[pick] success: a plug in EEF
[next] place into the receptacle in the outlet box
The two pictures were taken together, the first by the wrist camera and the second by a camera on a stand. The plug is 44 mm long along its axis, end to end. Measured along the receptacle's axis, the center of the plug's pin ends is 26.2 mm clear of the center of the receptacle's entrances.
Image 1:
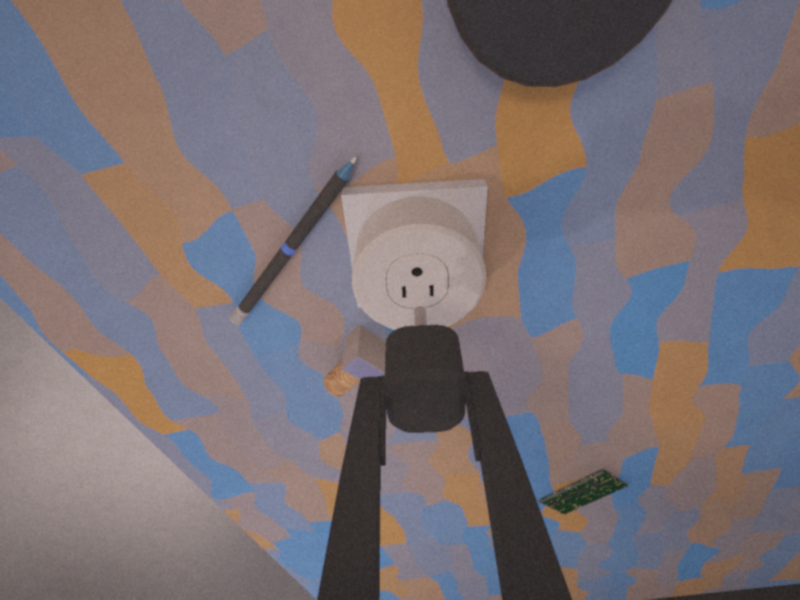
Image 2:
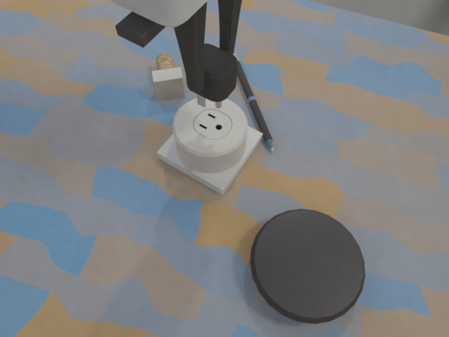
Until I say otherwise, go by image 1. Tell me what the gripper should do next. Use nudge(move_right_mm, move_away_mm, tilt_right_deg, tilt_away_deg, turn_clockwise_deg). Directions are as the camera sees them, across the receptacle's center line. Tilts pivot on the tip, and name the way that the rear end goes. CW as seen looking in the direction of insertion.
nudge(0.0, -0.3, 0, 0, 0)
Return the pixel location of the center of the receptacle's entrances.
(417, 282)
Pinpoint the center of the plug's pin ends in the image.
(420, 320)
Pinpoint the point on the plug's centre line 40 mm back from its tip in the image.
(425, 398)
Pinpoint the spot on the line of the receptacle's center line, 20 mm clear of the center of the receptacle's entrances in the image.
(419, 310)
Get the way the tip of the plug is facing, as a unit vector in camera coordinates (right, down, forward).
[-0.01, -0.62, 0.78]
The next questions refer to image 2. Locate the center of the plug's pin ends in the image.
(211, 102)
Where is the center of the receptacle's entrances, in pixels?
(212, 124)
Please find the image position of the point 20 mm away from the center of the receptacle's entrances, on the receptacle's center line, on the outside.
(212, 108)
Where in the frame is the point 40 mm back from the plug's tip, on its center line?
(211, 63)
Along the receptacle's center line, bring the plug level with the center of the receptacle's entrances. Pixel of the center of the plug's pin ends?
(212, 123)
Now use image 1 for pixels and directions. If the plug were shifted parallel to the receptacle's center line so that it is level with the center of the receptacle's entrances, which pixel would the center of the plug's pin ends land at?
(417, 283)
